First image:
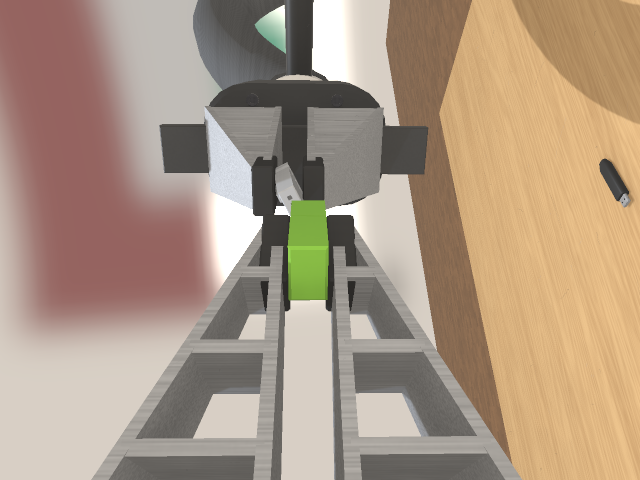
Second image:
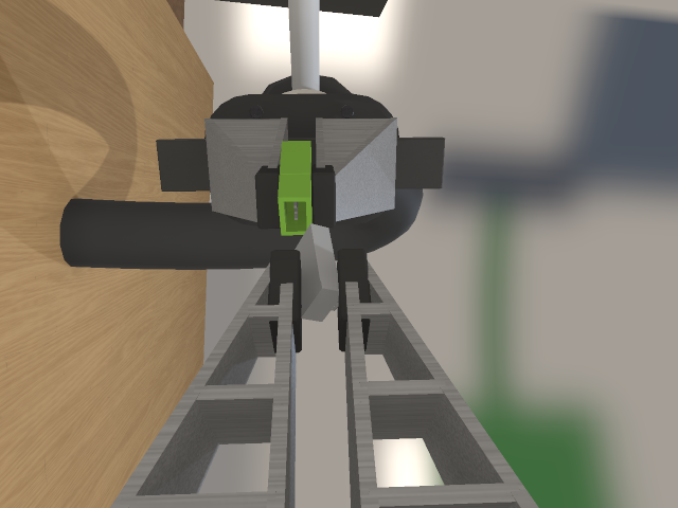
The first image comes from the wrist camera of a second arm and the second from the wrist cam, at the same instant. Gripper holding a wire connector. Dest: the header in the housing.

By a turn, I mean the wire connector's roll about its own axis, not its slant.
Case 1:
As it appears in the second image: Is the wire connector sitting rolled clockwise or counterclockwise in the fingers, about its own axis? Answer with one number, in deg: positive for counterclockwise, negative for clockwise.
-26
